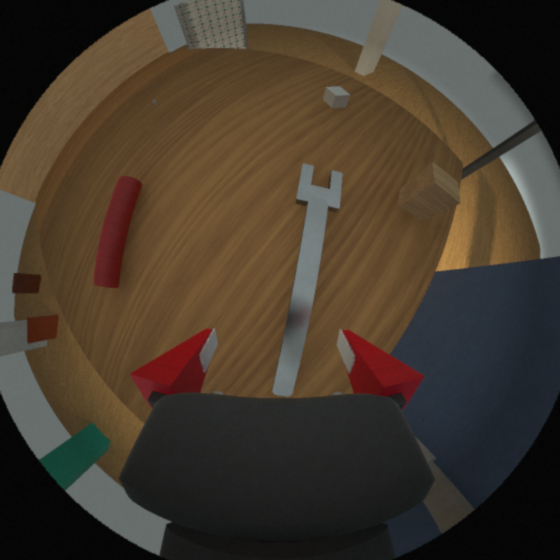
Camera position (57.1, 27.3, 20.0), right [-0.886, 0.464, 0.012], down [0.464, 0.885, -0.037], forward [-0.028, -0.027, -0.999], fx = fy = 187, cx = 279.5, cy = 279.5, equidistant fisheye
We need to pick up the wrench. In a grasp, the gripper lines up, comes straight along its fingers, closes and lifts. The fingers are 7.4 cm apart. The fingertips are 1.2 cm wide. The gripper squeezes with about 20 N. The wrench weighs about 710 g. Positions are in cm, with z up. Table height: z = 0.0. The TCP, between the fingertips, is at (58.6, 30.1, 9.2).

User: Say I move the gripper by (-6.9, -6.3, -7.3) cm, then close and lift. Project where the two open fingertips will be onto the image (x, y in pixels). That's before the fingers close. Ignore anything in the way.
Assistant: (272, 229) and (343, 231)

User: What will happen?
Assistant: The fingers miss it, and close on air.

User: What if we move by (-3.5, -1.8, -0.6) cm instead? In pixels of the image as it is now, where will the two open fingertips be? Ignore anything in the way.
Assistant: (253, 284) and (367, 285)

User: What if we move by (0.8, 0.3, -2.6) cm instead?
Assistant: (221, 335) and (320, 336)
